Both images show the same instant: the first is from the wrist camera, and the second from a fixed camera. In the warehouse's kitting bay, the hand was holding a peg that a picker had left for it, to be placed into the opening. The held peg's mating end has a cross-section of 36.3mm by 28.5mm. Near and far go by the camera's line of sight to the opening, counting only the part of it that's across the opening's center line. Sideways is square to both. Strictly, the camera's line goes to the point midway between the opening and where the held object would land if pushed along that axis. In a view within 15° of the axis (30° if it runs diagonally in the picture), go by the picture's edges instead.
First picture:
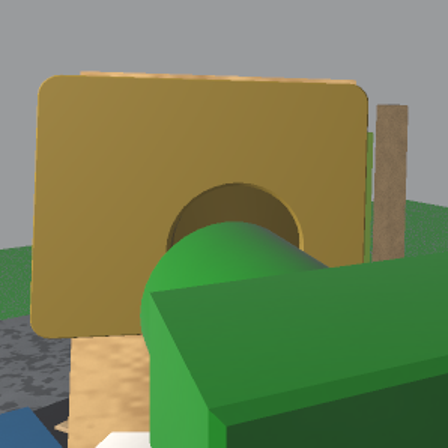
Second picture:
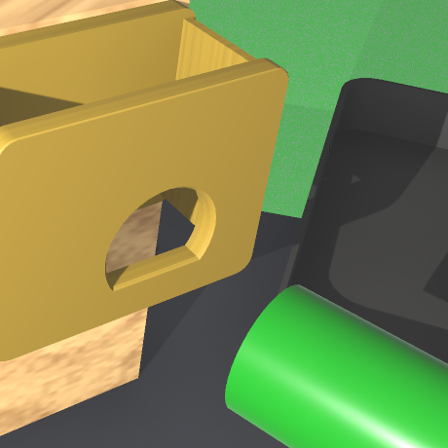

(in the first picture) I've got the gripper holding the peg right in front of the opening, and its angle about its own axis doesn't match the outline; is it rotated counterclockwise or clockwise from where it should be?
It's rotated 2° counterclockwise from where it should be.
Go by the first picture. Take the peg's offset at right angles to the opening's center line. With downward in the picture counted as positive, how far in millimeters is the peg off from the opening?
+1.5 mm
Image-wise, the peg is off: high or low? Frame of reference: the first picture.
Low
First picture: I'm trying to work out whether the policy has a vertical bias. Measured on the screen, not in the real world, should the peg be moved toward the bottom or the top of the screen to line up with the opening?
Top
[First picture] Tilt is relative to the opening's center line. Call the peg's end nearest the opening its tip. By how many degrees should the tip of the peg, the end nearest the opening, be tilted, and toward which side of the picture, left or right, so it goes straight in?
17° to the right
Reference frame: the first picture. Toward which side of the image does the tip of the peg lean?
Left
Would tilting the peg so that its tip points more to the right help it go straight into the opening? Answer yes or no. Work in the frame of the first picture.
yes
